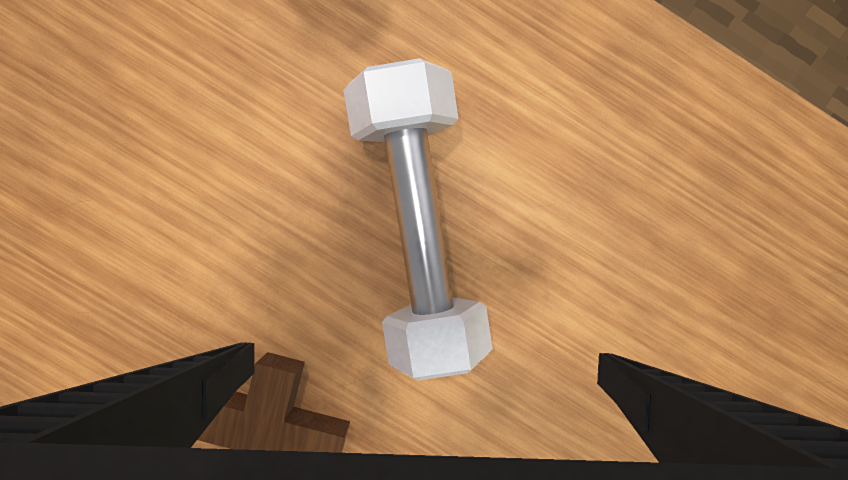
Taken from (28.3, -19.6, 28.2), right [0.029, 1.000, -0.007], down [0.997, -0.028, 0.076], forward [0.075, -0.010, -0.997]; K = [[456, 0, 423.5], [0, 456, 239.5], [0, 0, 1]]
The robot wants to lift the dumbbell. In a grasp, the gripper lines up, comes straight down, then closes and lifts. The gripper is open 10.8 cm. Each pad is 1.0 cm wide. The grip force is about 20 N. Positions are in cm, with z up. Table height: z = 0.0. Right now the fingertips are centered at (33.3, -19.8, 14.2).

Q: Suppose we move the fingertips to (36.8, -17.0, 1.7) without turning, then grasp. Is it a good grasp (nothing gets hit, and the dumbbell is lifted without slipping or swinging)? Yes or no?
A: No

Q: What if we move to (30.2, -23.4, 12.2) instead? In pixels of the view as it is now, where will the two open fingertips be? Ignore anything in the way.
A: (169, 256) and (473, 264)

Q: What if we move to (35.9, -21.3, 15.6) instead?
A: (188, 464) and (562, 476)

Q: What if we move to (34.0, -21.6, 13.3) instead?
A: (211, 372) and (533, 381)

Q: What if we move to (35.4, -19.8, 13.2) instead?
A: (268, 408) and (587, 418)

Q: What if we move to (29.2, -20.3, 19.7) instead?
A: (102, 243) and (678, 260)

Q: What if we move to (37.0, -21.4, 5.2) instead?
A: (293, 371) and (501, 377)

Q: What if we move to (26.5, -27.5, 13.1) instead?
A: (22, 152) and (350, 161)
